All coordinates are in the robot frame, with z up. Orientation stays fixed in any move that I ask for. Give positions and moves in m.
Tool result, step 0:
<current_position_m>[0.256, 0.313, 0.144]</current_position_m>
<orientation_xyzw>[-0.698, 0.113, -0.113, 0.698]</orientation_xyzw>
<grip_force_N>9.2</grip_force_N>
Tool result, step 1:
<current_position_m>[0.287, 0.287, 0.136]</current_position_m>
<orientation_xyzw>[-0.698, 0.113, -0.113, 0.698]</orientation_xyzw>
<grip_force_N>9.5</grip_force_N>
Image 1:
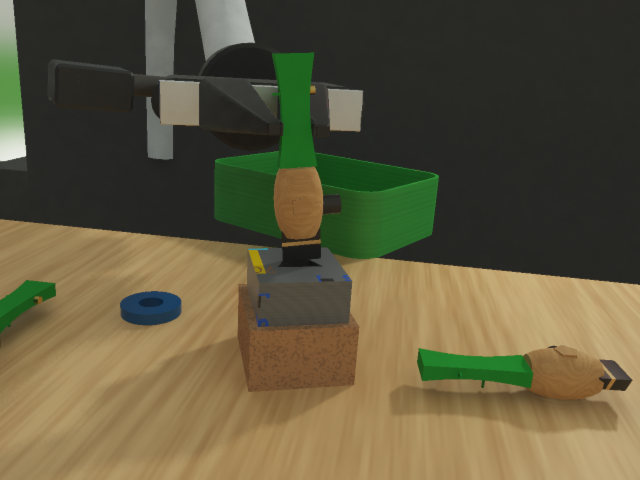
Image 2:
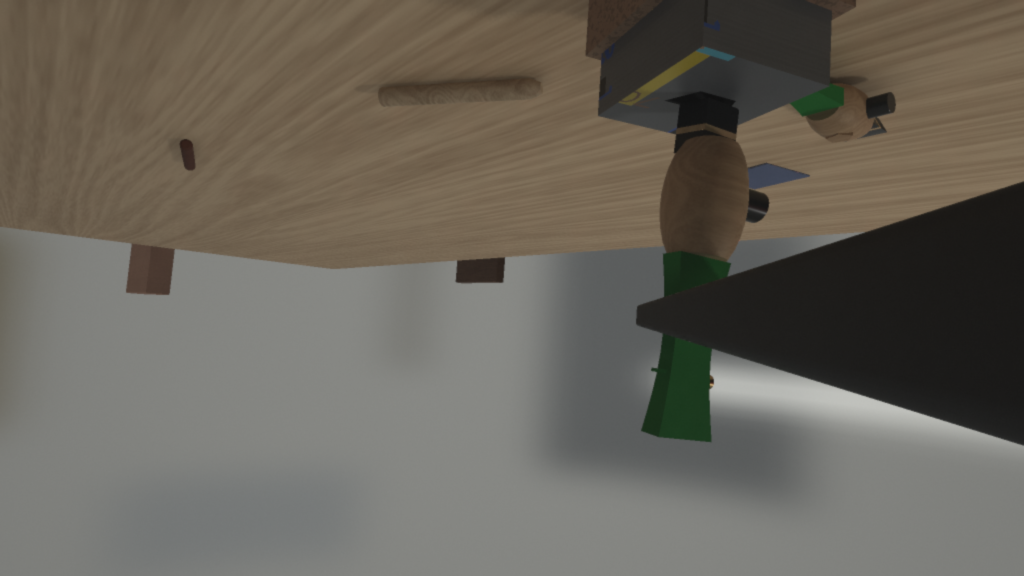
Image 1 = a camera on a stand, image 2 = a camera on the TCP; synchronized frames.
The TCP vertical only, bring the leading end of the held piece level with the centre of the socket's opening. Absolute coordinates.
[0.287, 0.287, 0.134]
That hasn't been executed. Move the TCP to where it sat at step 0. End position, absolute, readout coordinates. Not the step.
[0.256, 0.313, 0.144]
